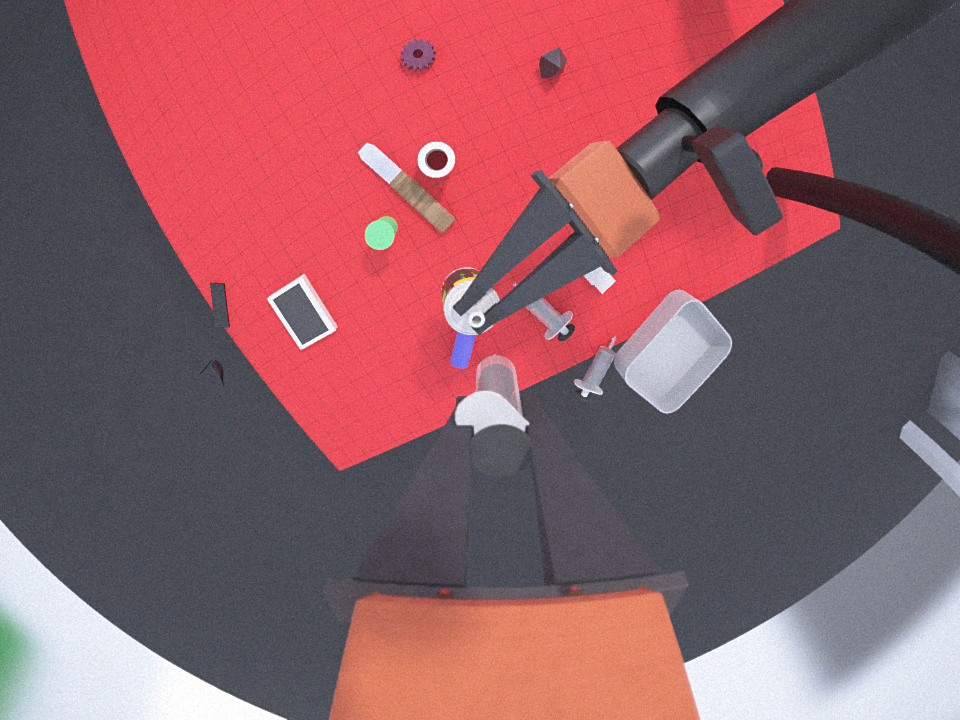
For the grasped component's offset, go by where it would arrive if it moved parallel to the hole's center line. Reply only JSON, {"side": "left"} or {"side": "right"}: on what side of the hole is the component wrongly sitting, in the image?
{"side": "right"}

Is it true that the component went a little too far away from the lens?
Yes

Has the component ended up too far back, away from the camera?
Yes

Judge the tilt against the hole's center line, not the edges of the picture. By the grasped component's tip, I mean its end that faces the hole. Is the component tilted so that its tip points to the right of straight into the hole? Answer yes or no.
yes
